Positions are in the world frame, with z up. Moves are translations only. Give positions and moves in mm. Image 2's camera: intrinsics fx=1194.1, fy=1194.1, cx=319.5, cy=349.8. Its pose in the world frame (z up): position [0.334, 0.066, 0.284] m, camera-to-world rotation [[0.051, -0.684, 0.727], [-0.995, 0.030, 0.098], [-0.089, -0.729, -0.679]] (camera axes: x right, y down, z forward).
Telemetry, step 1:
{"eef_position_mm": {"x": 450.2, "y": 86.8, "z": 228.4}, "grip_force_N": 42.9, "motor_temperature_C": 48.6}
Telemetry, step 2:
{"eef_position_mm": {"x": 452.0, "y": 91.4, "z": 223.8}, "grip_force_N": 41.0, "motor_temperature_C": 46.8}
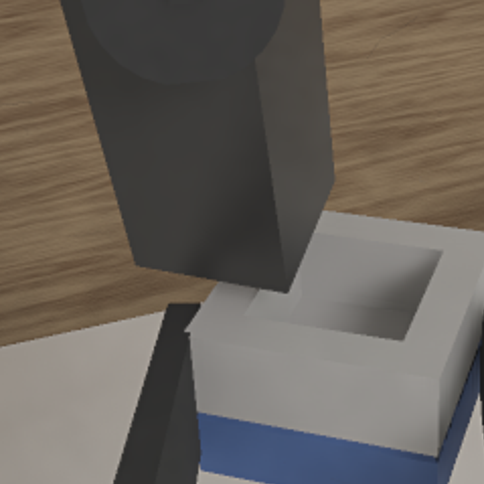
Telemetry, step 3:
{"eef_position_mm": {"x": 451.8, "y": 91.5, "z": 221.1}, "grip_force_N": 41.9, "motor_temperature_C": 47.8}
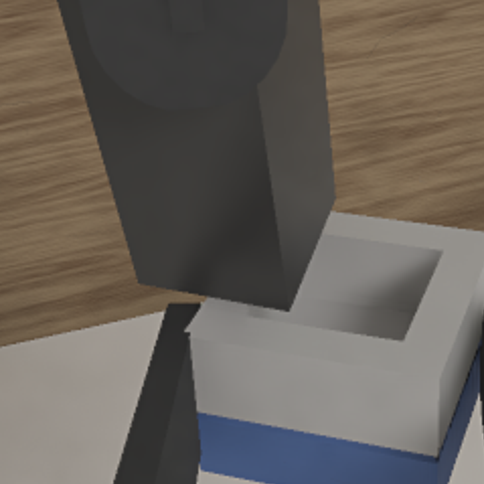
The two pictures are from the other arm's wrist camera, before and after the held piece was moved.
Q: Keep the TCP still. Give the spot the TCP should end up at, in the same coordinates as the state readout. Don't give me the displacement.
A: {"x": 451.8, "y": 91.5, "z": 221.1}
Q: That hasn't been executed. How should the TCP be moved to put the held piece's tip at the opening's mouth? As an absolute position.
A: {"x": 446.9, "y": 77.4, "z": 218.2}
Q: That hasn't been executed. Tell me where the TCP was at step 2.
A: {"x": 452.0, "y": 91.4, "z": 223.8}
